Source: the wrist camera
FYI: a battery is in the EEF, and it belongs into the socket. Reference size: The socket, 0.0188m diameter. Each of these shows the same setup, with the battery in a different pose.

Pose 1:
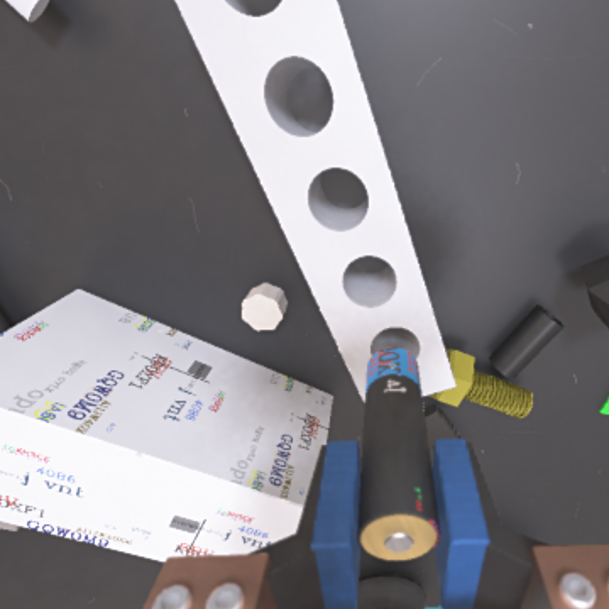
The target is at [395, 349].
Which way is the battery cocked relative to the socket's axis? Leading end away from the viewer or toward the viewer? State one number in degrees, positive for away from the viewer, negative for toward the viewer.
-2
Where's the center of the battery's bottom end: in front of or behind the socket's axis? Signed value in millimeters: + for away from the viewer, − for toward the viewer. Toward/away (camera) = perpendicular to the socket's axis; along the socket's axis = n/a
1.2
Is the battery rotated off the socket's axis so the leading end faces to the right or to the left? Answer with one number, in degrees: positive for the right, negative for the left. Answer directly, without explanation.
1
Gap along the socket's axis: 11.6 mm

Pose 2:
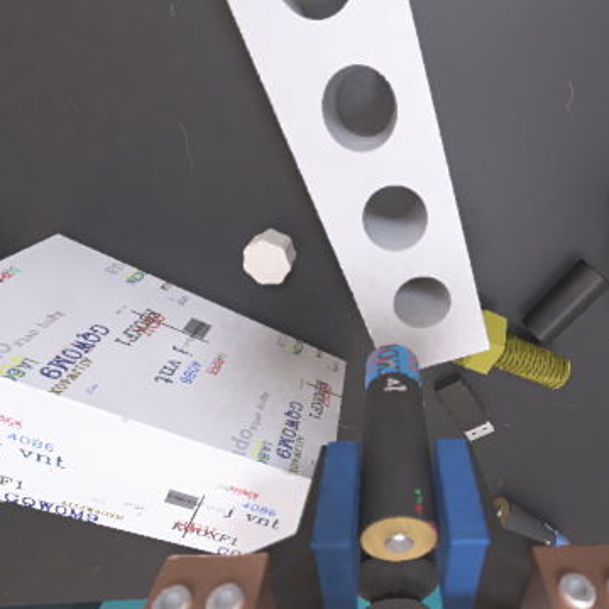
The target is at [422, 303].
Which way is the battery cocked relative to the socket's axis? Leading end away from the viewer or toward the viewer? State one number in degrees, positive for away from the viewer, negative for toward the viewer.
0
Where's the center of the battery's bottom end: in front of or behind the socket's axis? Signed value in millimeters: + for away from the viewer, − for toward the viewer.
22.6
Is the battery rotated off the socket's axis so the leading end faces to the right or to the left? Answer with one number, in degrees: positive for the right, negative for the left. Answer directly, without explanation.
0
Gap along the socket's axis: 1.1 mm

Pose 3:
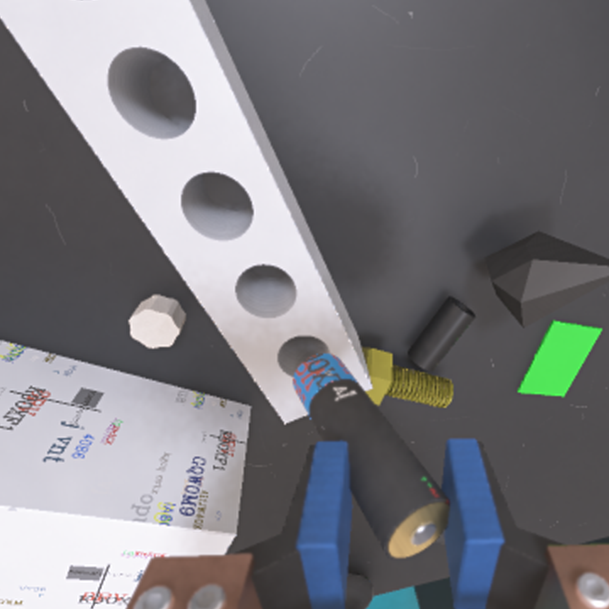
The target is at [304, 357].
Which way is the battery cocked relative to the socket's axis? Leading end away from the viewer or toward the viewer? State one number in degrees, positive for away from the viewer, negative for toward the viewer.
0
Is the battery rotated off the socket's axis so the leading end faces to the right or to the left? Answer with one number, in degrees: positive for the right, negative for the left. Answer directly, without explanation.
-17
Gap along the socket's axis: 12.4 mm

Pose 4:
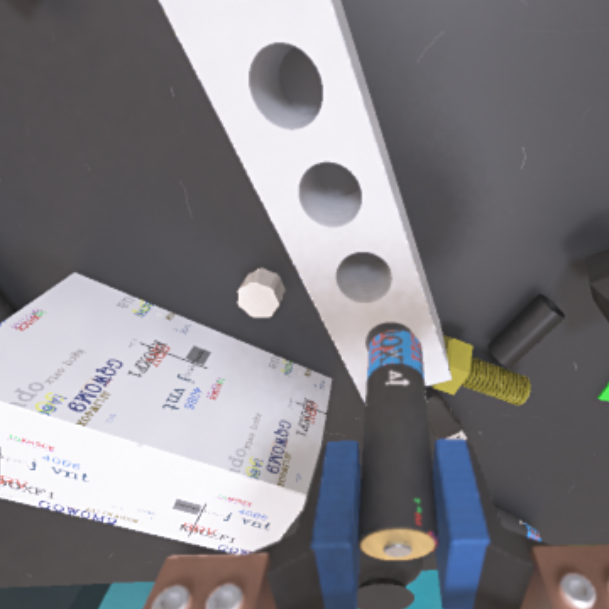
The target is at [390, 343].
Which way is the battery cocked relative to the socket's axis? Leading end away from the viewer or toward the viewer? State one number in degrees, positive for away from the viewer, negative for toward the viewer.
-6
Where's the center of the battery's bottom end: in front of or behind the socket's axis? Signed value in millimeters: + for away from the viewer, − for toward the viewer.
-5.9
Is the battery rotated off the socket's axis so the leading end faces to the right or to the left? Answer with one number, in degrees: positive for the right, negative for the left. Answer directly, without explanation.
1
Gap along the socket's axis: 12.5 mm

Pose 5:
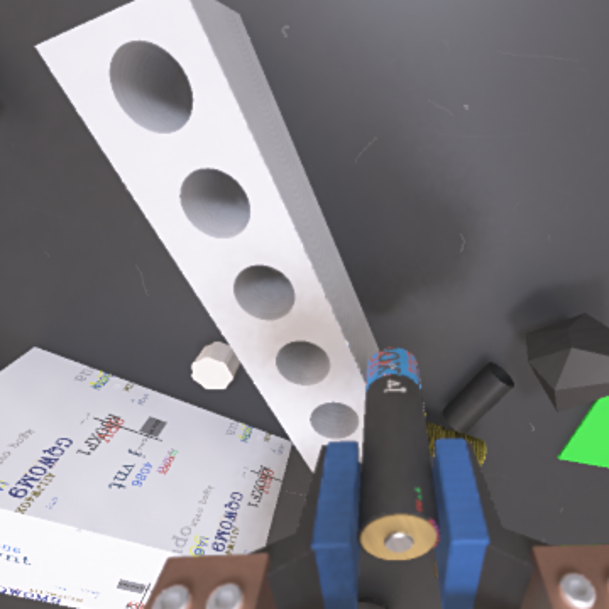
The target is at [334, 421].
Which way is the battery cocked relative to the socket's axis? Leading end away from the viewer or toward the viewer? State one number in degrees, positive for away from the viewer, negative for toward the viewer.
0
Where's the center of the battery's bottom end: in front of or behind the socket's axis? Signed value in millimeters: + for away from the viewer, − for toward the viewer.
-26.2
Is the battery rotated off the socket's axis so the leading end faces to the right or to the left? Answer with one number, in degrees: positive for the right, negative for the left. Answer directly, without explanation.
0
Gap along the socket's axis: 0.2 mm

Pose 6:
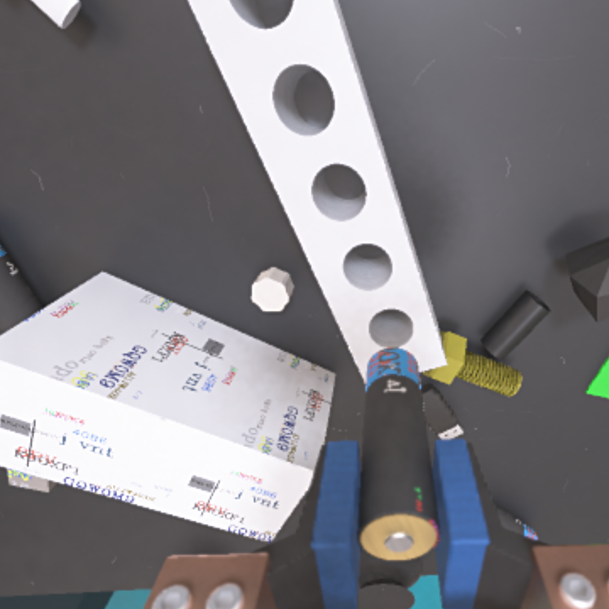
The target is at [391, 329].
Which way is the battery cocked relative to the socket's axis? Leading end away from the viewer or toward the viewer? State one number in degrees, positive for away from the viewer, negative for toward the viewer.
0
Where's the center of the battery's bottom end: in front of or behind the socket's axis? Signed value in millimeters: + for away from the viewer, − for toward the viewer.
0.0
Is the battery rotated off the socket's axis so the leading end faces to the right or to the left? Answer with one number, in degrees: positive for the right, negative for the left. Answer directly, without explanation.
0
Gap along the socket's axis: 28.8 mm

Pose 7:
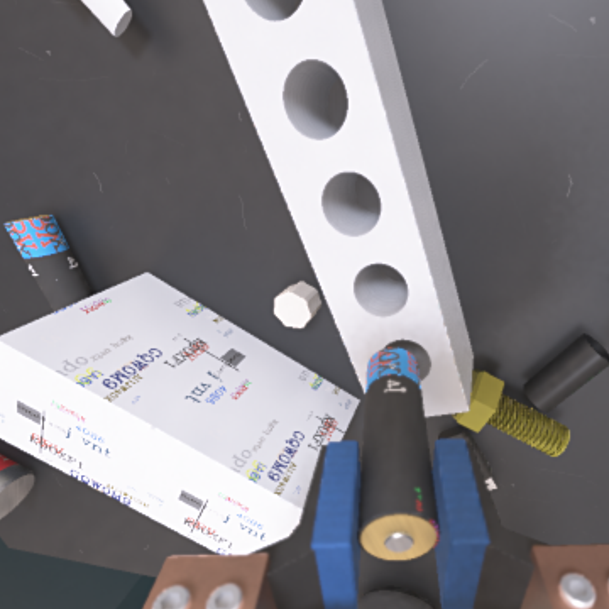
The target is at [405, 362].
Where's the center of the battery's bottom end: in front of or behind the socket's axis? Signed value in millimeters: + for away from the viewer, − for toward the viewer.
1.7
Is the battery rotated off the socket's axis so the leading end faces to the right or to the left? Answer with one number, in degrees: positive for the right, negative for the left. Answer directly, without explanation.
-13
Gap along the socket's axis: 4.0 mm

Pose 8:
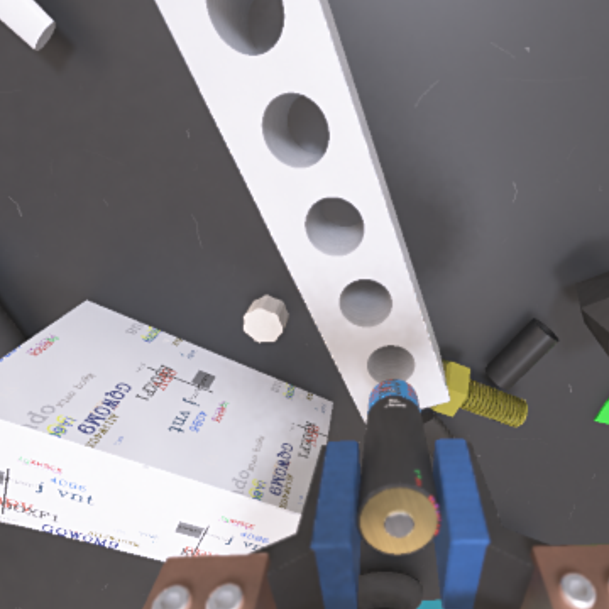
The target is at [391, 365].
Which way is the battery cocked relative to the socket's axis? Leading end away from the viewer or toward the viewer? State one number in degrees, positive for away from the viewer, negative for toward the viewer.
16
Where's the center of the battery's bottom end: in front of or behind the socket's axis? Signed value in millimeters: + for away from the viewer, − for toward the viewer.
6.3
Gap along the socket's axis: 14.3 mm
